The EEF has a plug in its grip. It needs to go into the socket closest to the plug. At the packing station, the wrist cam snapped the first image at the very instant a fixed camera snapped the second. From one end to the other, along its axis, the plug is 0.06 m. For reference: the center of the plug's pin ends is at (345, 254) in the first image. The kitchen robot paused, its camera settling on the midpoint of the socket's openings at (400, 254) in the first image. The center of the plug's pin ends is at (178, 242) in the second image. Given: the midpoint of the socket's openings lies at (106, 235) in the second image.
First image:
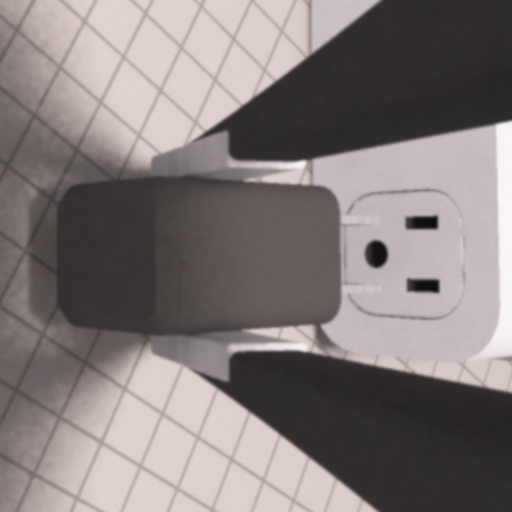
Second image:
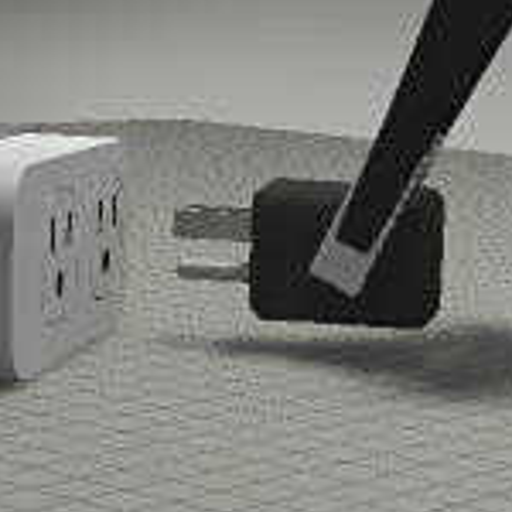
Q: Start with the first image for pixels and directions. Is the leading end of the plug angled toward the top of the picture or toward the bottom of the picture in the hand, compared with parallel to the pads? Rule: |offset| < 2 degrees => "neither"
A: neither
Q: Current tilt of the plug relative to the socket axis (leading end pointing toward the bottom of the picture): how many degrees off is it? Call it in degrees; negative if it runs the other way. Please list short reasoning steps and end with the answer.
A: Leading end at (345, 254)
50 mm back along its center line: (150, 255)
If it were straight, that would be at (150, 253)
The difference has a component of 2.2 px toward the bottom of the picture
At about 6.06 px/mm, that's 2.2 / 6.06 = 0.4 mm
Its tail end leans asin(0.4 / 50) = 0° that way
Final answer: 0
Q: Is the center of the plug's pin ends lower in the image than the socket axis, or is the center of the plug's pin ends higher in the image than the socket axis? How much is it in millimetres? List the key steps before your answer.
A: Leading end at (345, 254), socket at (400, 254)
Gap along the axis ≈ 16.9 mm
Pushed straight in, it lands at (398, 254)
Its miss has a component of 0.4 px toward the bottom of the picture
Scale that way ≈ 4.84 px/mm
Offset = 0.4 / 4.84 = 0.1 mm
Final answer: Lower, 0.1 mm
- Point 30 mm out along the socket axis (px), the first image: (302, 253)
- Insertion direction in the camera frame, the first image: [0.81, 0.04, 0.59]
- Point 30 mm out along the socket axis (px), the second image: (235, 244)
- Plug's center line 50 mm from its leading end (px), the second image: (395, 256)
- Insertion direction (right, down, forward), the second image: [-0.99, -0.07, 0.08]
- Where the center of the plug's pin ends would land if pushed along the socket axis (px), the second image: (106, 238)
